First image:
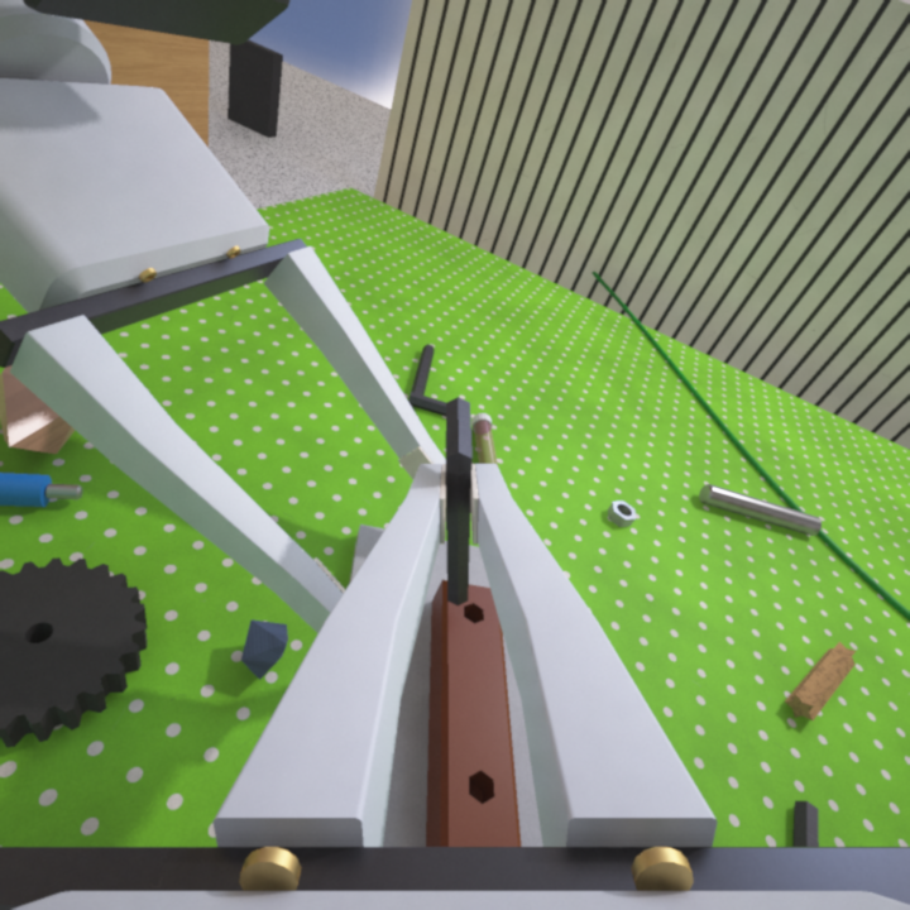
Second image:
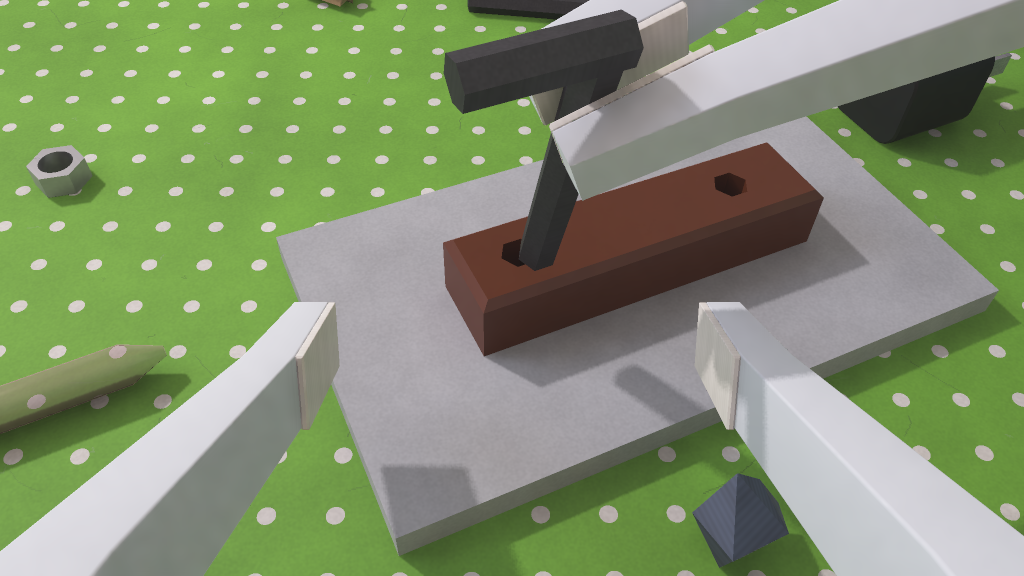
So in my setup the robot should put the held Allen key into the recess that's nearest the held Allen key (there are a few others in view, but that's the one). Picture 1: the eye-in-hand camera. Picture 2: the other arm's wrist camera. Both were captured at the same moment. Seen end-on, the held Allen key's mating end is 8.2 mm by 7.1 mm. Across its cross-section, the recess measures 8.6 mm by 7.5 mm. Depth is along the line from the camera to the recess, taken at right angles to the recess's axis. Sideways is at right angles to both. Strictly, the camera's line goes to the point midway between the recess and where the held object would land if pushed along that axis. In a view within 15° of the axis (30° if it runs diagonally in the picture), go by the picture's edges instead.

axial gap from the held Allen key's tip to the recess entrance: 7.5 mm
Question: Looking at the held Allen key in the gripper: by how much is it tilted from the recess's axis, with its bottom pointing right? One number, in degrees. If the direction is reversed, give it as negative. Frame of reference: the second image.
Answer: -7
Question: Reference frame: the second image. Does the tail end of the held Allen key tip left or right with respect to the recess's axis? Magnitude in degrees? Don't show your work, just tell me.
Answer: right, 7 degrees
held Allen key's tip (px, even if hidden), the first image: (457, 596)
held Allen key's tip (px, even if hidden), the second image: (536, 254)
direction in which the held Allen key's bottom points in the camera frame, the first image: [0.00, 0.78, 0.63]
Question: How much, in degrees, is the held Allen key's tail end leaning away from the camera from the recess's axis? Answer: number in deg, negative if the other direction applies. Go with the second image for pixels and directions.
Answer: -16
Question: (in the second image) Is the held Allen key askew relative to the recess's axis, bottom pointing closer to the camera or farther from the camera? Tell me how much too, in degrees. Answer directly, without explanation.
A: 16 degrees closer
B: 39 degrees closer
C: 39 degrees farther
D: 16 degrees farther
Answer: D
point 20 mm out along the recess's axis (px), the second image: (522, 183)
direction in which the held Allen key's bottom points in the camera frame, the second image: [-0.12, 0.42, 0.90]
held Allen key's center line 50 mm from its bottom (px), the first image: (458, 491)
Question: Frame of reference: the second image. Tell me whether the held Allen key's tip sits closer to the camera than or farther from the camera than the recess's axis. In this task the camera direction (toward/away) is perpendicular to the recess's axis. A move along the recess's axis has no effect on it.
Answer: closer
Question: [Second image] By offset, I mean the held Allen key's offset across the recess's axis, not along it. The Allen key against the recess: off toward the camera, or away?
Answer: toward the camera
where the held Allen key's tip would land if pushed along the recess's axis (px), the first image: (451, 608)
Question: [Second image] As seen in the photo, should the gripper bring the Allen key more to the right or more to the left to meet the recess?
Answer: It should bring it more to the left.
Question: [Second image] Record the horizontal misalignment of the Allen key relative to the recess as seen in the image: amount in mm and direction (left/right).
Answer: 3.7 mm right
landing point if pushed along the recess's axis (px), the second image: (535, 278)
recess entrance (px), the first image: (473, 613)
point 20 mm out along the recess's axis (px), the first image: (492, 580)
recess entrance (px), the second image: (519, 252)
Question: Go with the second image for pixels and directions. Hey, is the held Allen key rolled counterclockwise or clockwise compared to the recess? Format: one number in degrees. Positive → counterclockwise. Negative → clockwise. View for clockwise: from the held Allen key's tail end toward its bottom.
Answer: -1
